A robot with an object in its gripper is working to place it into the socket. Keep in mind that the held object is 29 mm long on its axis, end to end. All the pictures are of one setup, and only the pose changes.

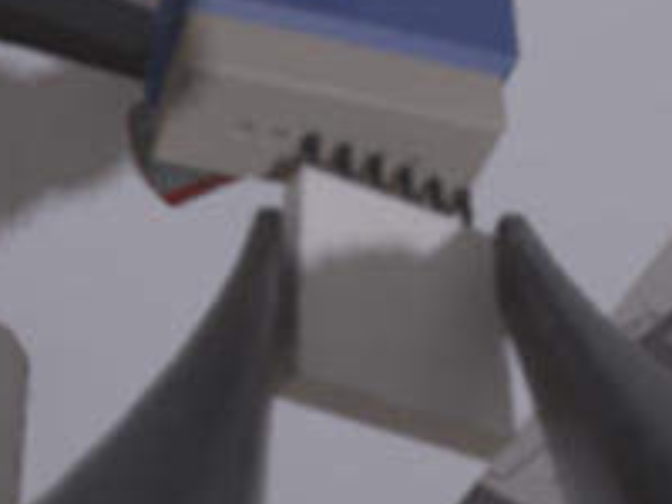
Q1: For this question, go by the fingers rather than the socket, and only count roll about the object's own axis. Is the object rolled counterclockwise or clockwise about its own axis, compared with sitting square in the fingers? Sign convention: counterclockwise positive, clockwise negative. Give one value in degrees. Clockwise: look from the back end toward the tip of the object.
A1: -27
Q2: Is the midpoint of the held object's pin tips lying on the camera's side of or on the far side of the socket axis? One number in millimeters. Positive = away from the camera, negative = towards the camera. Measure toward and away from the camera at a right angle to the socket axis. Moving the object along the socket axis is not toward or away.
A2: 1.9
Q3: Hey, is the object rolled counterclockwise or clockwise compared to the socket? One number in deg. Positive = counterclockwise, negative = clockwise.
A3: -12
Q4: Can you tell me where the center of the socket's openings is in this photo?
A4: [326, 145]
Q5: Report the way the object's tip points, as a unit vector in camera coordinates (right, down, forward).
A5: [0.03, -0.71, 0.70]

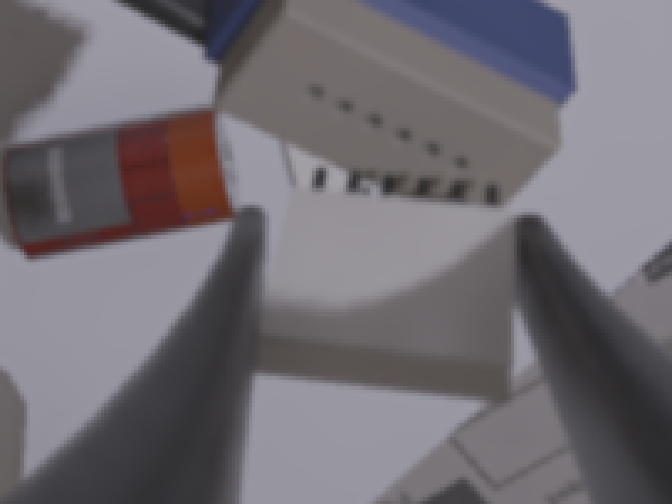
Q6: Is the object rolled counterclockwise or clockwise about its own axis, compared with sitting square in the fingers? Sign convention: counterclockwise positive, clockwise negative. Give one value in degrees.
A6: -1
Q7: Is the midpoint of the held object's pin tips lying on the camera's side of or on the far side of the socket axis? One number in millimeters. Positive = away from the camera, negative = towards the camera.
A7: 3.8
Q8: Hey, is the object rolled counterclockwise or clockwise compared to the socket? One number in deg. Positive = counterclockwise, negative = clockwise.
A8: 29
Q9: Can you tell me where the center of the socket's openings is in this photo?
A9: [386, 129]
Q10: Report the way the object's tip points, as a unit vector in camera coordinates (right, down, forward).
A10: [0.15, -0.49, 0.86]

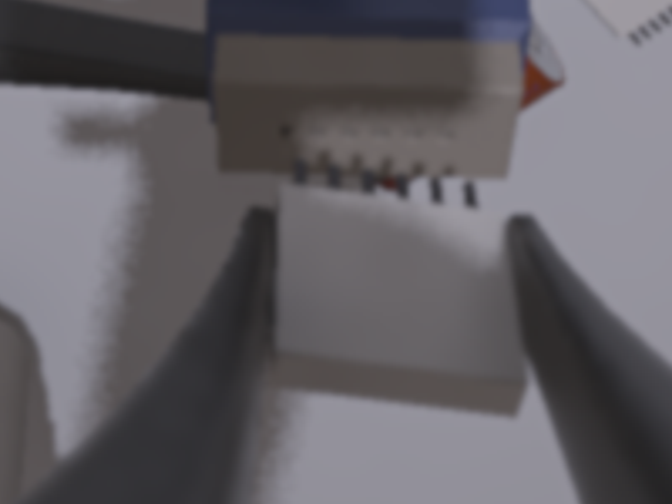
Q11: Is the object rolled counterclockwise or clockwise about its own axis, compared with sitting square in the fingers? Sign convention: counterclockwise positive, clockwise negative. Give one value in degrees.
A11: -8
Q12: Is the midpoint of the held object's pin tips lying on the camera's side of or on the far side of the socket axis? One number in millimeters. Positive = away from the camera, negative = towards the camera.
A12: -5.9
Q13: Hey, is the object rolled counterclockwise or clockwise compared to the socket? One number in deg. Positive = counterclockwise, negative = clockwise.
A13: -9
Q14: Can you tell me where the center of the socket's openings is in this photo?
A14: [365, 134]
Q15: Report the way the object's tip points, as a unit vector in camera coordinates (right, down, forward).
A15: [0.02, -0.56, 0.83]

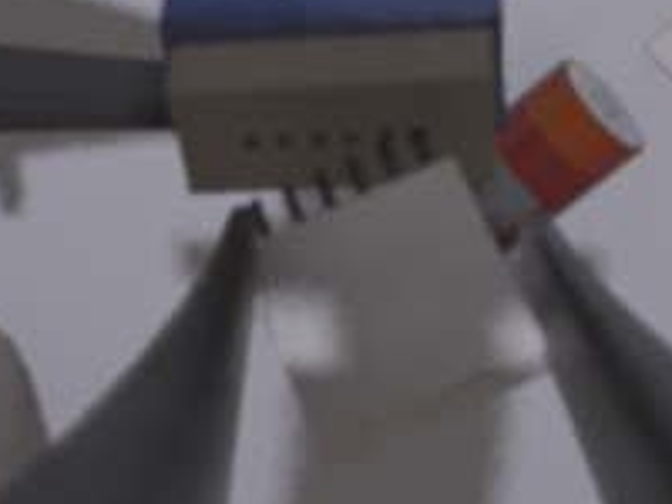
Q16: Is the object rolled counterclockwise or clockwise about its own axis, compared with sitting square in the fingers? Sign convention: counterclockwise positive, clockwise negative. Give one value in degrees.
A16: 18
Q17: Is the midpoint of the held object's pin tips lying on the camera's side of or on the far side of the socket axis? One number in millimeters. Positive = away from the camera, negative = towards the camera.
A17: -0.2
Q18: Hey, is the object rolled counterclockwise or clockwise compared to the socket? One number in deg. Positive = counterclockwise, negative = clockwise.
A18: 12
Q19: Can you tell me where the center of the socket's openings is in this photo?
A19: [335, 140]
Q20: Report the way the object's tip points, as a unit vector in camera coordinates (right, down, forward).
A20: [-0.28, -0.67, 0.68]

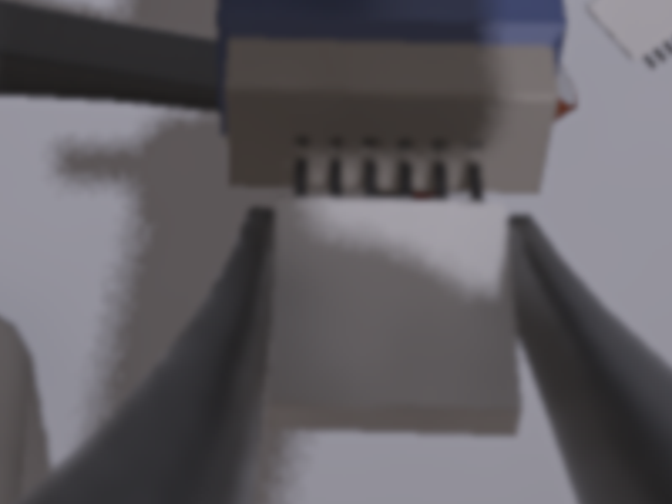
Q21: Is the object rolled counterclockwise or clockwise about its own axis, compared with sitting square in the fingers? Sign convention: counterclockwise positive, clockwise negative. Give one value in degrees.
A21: 0
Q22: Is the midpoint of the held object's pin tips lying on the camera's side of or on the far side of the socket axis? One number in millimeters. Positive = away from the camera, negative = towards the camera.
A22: 0.0
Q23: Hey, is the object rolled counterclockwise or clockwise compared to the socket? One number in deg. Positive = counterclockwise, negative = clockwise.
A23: 0
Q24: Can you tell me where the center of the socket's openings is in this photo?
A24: [387, 145]
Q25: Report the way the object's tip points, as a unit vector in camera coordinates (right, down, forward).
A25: [0.03, -0.71, 0.70]

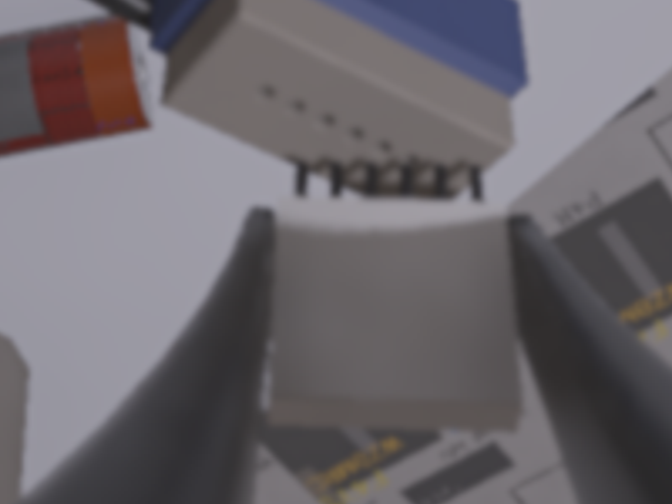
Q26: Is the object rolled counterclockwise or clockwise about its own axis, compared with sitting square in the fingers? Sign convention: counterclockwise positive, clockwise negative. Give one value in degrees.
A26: 0
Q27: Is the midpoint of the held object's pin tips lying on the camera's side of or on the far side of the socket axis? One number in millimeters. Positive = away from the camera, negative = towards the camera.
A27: 3.6
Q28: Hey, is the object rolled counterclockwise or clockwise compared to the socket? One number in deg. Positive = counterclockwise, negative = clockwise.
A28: 33
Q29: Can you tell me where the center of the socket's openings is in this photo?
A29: [338, 128]
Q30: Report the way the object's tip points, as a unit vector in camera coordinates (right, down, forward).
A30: [0.04, -0.69, 0.73]

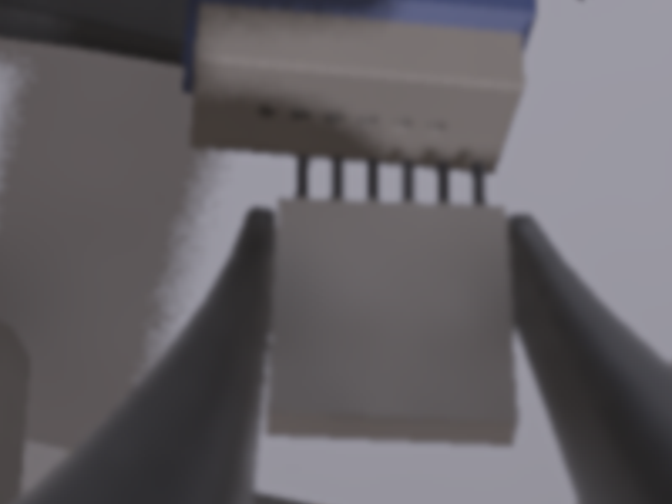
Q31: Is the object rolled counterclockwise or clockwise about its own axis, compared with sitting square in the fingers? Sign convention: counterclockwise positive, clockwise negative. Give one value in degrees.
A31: 0
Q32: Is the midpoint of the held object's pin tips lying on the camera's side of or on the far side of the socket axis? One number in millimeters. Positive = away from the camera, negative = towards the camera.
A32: 0.2
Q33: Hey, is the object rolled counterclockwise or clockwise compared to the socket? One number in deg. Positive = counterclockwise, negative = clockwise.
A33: 5
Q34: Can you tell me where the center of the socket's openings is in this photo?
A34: [351, 120]
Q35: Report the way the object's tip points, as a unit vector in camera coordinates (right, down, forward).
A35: [0.05, -0.76, 0.64]

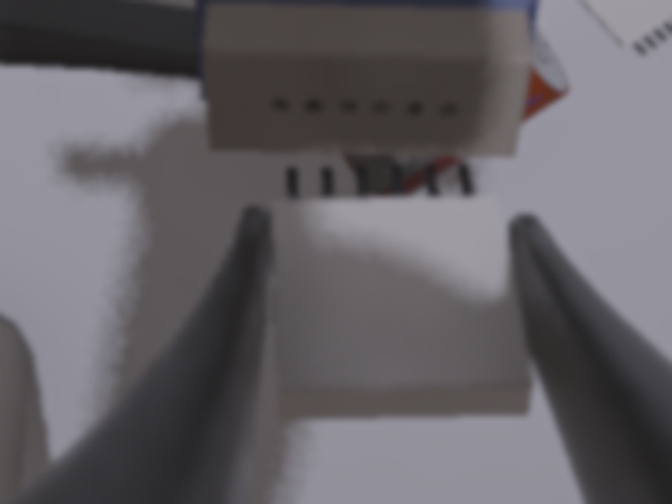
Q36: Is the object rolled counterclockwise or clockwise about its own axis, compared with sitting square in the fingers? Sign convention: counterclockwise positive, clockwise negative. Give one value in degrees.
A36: 0
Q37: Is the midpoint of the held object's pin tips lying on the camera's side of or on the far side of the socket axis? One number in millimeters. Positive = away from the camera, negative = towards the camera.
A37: 2.5
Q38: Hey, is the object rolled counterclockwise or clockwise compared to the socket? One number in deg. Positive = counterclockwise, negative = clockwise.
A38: 0
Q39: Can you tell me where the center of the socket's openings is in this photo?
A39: [364, 108]
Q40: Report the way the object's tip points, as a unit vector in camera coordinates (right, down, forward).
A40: [-0.03, -0.63, 0.77]
